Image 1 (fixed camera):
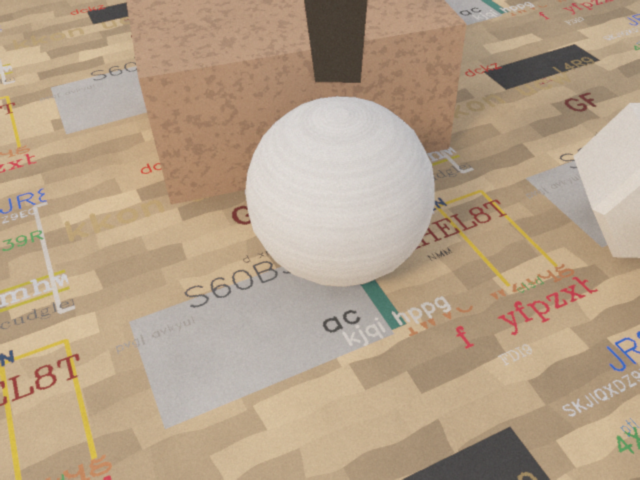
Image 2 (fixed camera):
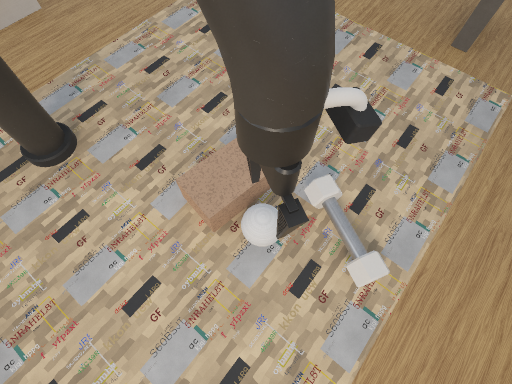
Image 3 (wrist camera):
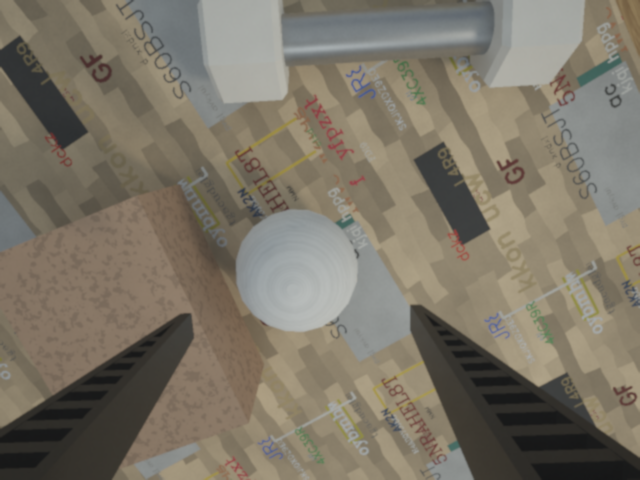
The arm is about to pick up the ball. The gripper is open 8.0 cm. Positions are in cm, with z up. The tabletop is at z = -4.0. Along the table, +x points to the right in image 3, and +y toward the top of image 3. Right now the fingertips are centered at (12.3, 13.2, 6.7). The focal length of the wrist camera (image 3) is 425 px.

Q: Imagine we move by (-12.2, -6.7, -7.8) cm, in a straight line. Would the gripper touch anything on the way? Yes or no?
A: Yes

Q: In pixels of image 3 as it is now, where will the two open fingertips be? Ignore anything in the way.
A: (30, 376) and (167, 371)

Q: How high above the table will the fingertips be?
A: 2.9 cm
